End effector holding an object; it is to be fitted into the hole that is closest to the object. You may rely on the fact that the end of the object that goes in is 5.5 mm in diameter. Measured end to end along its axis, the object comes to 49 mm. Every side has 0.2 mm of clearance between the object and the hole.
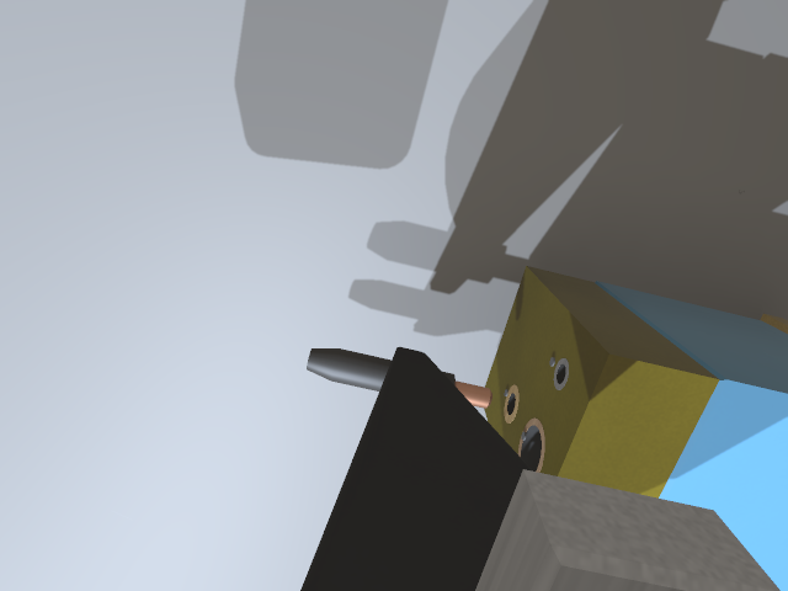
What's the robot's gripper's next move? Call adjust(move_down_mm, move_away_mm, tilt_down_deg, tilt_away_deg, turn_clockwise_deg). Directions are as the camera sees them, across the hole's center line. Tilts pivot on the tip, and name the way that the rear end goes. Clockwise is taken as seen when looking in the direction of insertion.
adjust(0.1, -0.1, 0, 0, 0)

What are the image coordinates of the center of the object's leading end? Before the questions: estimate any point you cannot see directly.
(489, 398)

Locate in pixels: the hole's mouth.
(511, 404)

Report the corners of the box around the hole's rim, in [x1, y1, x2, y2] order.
[507, 393, 515, 415]

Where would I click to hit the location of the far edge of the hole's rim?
(507, 403)

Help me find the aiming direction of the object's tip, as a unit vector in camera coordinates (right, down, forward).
[0.97, 0.23, 0.06]

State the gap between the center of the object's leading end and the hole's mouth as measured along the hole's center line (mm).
6.0

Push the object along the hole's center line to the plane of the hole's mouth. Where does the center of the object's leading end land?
(511, 403)
